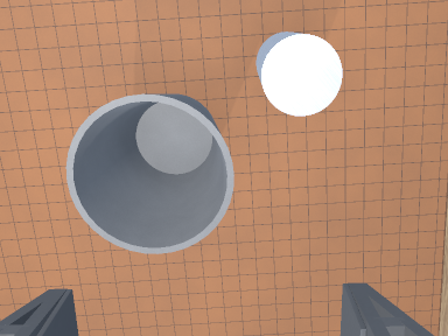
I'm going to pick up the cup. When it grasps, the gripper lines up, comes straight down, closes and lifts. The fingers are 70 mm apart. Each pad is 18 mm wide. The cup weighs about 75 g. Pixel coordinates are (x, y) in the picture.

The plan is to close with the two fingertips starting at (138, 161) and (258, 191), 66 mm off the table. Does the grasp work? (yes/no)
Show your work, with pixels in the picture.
Way in: clear.
The fingers overlap it by 29 mm from their tips.
Width at the pads: 7 mm
Once gripped, the pads press on it about 5° from head-on.
Weight: about 75 g
Center of mass: (165, 152), 38 mm horizontally from the middle of where it's gripped
The pads can hold that.
Answer: yes
